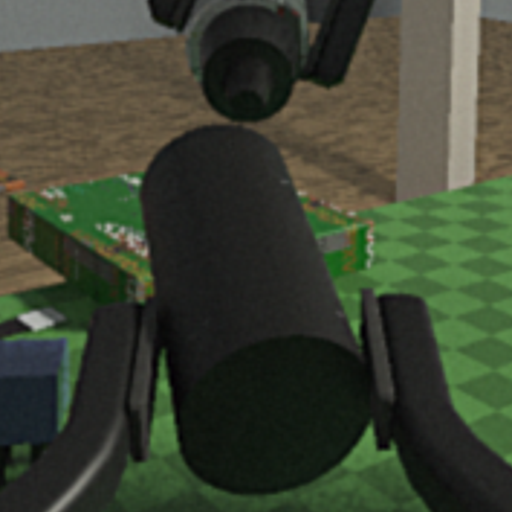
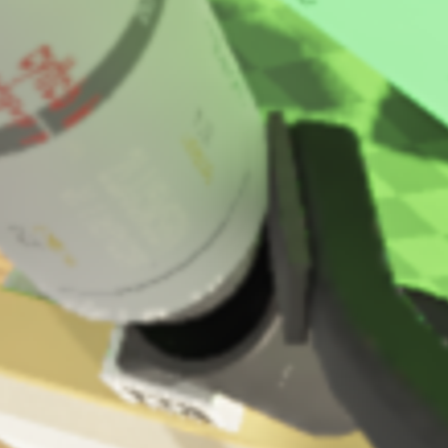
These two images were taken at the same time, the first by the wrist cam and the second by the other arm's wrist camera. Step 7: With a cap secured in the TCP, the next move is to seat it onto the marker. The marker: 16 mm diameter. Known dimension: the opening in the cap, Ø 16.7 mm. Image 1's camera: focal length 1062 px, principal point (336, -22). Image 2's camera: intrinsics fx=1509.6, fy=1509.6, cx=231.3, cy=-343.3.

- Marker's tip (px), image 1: (247, 104)
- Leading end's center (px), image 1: (214, 188)
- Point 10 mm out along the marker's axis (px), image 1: (247, 135)
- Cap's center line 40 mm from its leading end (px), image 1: (277, 417)
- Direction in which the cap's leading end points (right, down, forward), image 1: [-0.25, -0.37, 0.89]
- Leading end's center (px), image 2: (200, 270)
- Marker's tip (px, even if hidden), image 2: (192, 255)
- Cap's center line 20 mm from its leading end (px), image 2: (270, 312)
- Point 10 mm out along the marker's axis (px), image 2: (214, 285)
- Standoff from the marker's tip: 19 mm
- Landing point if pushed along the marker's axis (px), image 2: (157, 212)
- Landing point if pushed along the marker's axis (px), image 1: (219, 122)
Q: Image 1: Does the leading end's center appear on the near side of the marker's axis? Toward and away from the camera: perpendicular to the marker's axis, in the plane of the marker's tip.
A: No
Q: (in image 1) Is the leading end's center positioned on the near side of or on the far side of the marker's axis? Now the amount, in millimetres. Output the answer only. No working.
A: Far side, 3 mm
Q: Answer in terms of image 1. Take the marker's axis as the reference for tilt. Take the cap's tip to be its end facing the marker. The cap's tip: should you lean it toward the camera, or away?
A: away
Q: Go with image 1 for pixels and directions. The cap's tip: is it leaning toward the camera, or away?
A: toward
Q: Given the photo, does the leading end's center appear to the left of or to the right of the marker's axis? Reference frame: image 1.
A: Left
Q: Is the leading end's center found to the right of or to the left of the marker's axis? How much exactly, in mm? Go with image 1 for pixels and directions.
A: Left, 4 mm
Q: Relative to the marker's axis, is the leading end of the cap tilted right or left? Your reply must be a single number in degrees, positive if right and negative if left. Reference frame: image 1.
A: -11
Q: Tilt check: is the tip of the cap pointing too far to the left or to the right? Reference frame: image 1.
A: left
